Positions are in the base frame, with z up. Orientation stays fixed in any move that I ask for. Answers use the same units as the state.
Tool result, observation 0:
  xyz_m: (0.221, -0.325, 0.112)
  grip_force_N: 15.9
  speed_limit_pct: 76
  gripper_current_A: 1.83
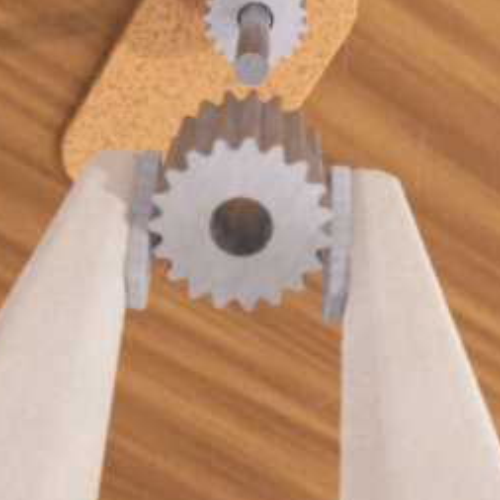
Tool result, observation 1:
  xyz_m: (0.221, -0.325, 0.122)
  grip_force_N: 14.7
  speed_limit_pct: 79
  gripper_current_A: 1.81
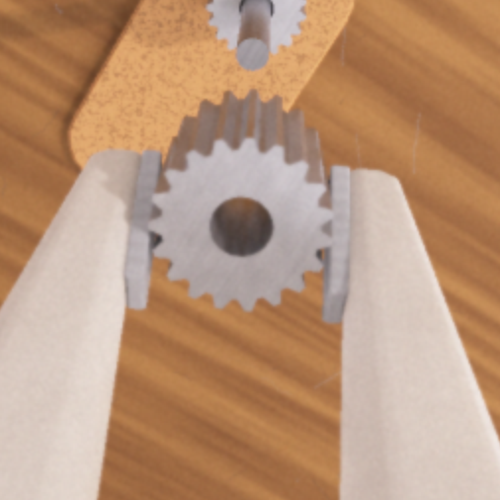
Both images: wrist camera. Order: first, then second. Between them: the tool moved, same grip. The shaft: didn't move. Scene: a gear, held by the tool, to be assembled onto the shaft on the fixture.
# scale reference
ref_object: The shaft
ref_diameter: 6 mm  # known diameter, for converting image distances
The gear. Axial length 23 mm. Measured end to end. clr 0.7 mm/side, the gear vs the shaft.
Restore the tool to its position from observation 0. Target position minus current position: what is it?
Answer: (0.000, 0.000, -0.010)
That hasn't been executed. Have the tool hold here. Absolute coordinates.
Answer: (0.221, -0.325, 0.122)
